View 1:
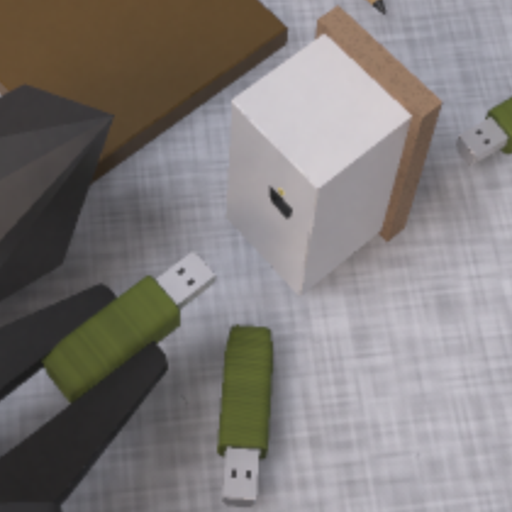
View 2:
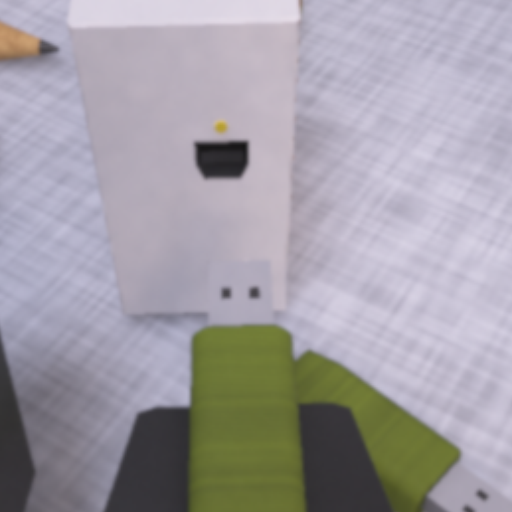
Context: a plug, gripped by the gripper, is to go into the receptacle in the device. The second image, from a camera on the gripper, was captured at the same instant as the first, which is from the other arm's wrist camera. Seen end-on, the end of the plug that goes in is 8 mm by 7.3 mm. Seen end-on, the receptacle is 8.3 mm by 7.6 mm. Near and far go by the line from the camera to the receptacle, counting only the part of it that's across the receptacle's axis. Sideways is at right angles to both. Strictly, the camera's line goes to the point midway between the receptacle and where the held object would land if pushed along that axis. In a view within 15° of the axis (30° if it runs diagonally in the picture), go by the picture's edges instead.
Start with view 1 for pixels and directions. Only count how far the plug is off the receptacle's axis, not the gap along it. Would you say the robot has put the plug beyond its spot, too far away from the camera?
No
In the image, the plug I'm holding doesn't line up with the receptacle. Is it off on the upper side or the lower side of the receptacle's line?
lower
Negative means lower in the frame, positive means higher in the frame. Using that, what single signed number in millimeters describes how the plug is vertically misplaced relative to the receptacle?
-1.2 mm
